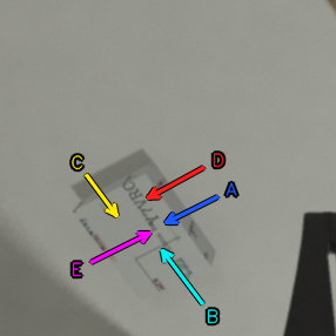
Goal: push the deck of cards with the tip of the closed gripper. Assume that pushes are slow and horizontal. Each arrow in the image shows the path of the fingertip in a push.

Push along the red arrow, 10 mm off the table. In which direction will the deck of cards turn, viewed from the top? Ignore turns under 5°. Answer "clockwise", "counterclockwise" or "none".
counterclockwise
